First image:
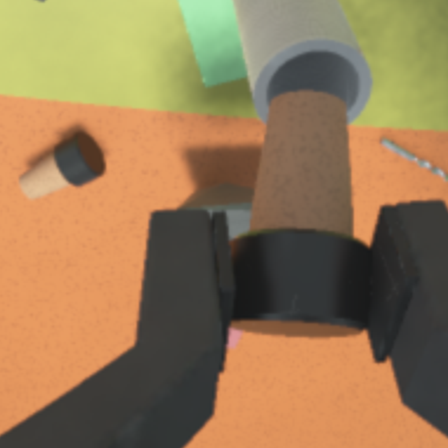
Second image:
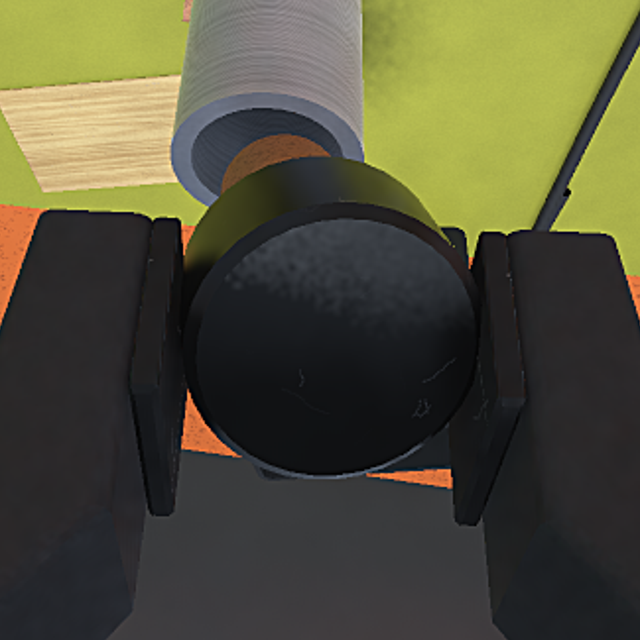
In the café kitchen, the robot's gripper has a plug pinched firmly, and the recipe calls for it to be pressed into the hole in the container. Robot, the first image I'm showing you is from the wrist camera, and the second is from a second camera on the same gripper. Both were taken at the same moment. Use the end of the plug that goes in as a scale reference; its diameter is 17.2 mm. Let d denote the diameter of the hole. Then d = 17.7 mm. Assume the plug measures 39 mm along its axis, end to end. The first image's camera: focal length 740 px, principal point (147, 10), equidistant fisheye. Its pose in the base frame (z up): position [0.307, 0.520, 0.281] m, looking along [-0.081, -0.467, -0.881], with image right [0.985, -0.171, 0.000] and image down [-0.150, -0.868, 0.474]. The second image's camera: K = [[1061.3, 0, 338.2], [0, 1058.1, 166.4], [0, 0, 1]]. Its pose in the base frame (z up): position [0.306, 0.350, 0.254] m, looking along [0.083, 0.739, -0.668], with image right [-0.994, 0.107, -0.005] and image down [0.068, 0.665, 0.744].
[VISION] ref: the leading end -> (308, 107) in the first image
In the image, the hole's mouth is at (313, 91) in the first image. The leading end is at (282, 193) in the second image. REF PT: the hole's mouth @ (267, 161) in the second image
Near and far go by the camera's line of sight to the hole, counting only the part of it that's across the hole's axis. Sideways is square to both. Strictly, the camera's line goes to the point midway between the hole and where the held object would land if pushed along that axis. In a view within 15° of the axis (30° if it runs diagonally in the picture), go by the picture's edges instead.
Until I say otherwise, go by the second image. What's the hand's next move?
Swing the plug's rear end 7° left and 32° to the far side, pivoting on its leading end. Shift the plug 2 mm left. Then slide it straight in.
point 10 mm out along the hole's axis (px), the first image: (324, 124)
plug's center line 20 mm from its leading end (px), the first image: (302, 216)
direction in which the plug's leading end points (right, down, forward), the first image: [0.13, -0.86, 0.50]
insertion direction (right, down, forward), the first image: [0.00, -0.47, 0.88]
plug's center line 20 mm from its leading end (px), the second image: (305, 259)
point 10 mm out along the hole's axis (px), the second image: (262, 229)
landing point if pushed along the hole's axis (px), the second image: (283, 162)
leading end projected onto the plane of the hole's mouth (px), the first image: (303, 92)
